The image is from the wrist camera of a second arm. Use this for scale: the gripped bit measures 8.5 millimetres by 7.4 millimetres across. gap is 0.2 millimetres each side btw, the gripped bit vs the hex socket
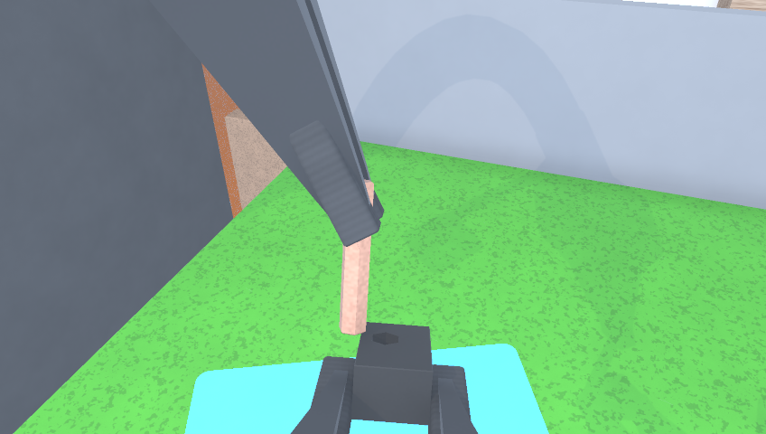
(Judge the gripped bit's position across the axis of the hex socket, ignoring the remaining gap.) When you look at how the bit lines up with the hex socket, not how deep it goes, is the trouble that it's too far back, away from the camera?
Yes
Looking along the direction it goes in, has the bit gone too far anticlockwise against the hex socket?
Yes
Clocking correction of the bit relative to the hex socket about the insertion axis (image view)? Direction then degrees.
CW 16.2 deg
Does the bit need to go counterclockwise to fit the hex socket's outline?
No
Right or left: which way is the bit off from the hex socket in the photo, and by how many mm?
Left, 10 mm
